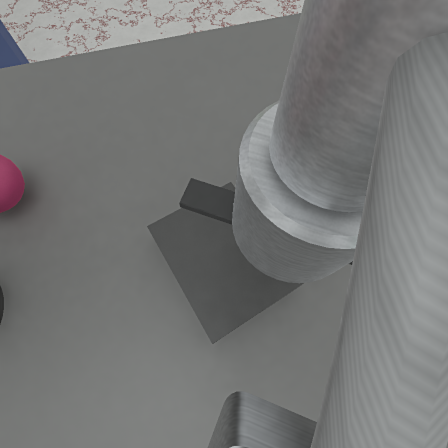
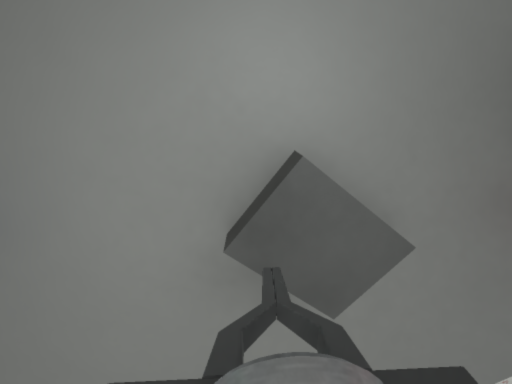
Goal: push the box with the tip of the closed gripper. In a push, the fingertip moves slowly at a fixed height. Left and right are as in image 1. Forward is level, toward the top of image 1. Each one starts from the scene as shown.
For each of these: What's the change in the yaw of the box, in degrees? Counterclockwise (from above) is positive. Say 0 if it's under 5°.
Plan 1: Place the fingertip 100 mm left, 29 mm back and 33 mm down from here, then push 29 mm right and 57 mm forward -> -24
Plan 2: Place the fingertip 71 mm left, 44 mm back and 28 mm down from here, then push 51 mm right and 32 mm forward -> 32
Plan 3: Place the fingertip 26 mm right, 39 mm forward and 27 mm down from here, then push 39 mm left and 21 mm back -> 0
